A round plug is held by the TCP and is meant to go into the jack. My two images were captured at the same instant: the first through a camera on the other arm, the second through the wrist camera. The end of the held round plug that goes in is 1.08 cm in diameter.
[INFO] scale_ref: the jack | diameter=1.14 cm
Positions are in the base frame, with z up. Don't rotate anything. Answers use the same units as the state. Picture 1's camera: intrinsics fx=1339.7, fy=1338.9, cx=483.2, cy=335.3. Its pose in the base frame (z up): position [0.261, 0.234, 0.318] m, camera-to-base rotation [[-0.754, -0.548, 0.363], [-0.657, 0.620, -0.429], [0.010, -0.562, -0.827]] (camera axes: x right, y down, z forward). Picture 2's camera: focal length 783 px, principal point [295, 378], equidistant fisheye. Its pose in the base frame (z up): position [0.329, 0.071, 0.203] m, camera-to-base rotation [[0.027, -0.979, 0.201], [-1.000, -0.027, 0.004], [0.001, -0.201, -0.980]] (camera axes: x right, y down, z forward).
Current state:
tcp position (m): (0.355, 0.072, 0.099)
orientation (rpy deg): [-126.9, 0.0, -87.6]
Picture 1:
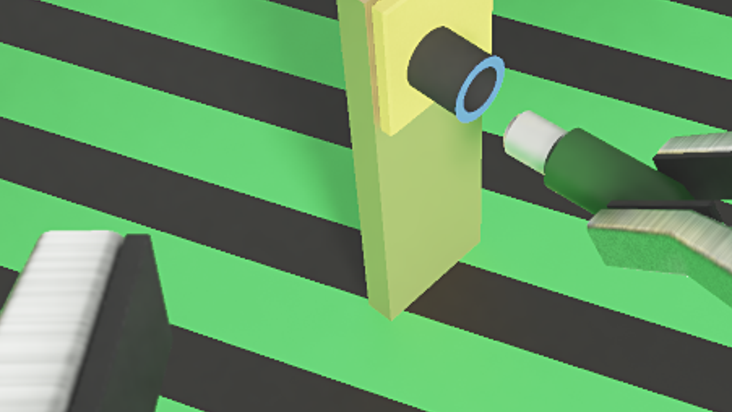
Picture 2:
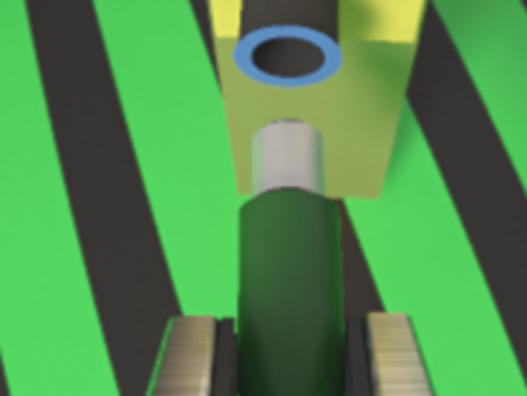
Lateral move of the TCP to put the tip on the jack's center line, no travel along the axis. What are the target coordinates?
(0.355, 0.072, 0.105)
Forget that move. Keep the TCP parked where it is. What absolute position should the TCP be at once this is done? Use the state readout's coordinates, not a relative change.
(0.355, 0.072, 0.099)
